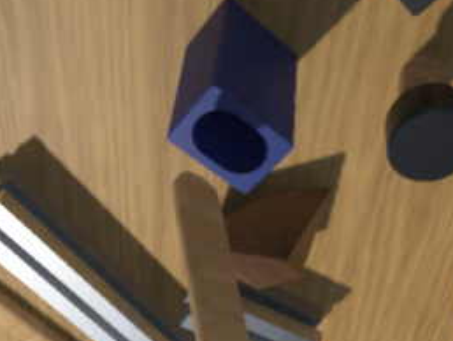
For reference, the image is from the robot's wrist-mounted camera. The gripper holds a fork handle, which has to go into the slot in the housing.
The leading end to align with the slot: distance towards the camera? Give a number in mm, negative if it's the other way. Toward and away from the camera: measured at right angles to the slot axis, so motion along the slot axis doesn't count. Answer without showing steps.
3.0
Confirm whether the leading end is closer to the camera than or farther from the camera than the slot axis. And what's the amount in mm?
3.0 mm farther
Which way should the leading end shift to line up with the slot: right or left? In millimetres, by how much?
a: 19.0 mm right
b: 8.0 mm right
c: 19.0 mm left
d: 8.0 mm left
b
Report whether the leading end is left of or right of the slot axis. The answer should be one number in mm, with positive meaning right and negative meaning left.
-8.0
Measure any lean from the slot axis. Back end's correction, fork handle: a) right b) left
b
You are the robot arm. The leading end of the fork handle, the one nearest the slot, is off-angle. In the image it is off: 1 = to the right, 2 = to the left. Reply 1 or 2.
2
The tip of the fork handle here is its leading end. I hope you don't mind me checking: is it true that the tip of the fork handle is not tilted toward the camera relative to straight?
No
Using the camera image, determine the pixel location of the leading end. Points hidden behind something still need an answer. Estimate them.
[192, 180]
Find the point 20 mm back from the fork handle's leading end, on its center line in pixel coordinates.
[204, 241]
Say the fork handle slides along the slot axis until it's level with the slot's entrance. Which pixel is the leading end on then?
[197, 147]
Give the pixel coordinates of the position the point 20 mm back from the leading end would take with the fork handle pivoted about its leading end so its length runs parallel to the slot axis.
[182, 235]
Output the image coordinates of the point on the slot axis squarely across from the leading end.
[226, 176]
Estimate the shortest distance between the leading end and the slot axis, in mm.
8.6
